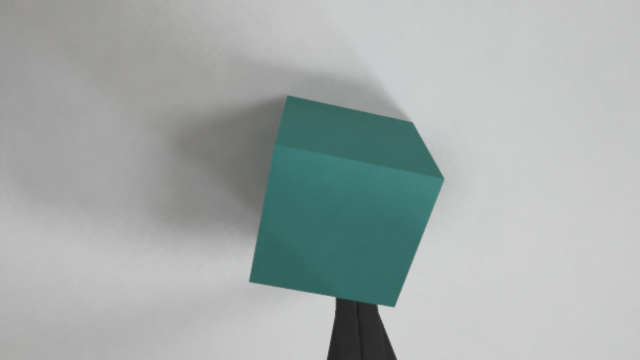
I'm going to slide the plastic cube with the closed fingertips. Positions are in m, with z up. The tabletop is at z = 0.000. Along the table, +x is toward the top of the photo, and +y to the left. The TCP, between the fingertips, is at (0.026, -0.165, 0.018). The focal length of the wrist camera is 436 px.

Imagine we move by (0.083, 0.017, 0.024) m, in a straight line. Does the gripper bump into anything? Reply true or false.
true
